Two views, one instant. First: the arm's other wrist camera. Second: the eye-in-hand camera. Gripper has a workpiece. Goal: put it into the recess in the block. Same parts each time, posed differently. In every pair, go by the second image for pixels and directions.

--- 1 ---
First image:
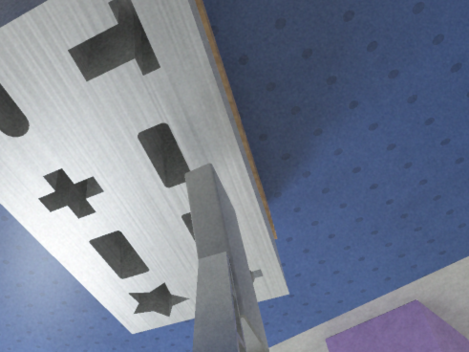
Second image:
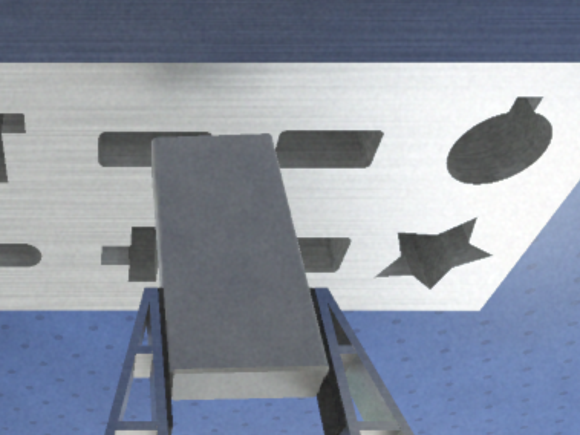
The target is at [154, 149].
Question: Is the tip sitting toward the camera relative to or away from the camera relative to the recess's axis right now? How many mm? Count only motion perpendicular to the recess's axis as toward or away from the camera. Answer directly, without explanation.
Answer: Toward, 10 mm

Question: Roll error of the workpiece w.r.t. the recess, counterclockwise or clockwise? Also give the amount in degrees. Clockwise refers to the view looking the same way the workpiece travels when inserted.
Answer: Counterclockwise, 3°

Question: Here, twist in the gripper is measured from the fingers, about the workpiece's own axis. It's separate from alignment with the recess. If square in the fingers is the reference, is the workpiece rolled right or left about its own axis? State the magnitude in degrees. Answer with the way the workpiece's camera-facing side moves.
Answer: Left, 3°

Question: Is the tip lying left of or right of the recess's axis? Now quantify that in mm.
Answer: Right, 14 mm

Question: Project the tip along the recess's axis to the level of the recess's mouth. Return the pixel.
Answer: [204, 111]

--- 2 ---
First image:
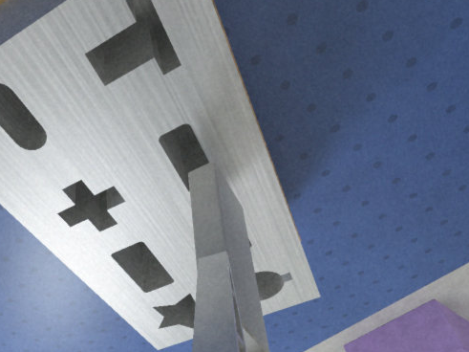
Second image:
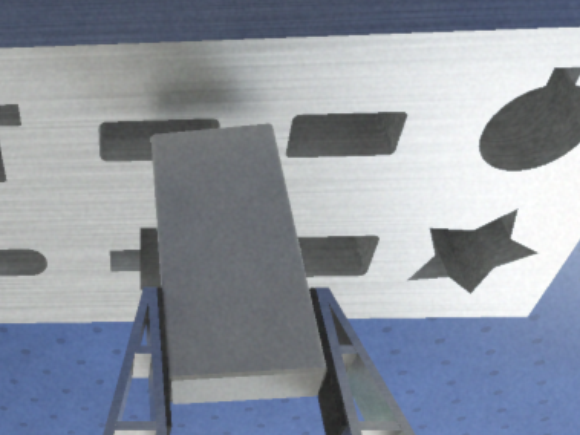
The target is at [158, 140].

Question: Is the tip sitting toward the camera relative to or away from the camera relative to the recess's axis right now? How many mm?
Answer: Toward, 3 mm

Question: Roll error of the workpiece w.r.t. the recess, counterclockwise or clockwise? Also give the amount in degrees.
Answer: Counterclockwise, 4°

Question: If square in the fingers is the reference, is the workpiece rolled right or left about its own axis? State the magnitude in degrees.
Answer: Left, 7°

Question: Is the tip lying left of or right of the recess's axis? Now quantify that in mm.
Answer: Right, 13 mm

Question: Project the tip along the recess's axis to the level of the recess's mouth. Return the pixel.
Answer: [208, 123]
